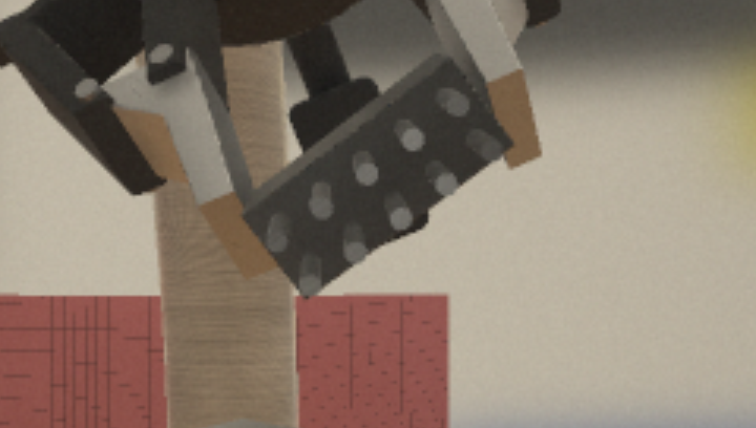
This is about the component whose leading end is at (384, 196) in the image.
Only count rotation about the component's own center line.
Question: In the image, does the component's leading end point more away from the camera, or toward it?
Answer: toward

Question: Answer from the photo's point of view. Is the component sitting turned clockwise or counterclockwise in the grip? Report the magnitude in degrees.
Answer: 14.1° counterclockwise
